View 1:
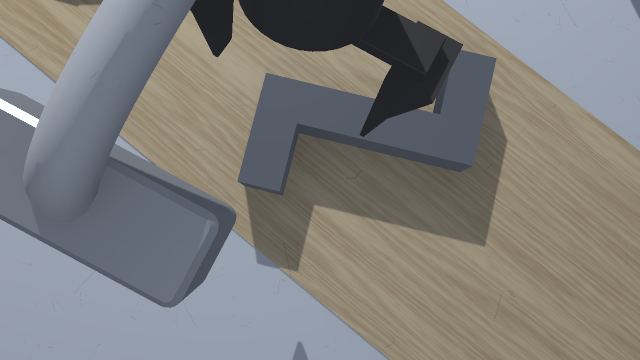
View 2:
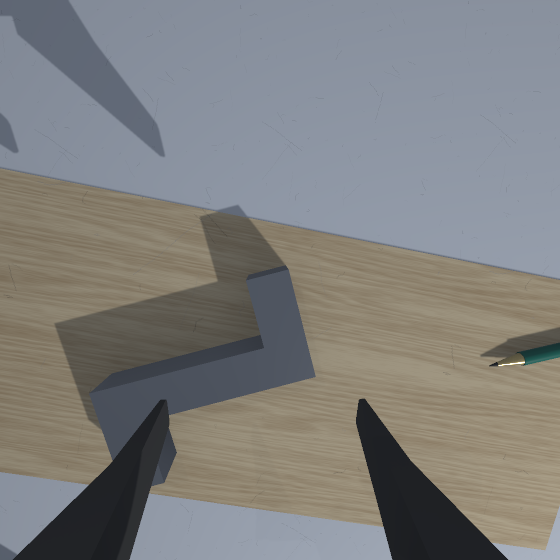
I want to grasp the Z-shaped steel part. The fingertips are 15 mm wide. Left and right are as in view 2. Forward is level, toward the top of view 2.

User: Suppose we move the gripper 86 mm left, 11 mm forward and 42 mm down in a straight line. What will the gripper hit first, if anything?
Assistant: Nothing
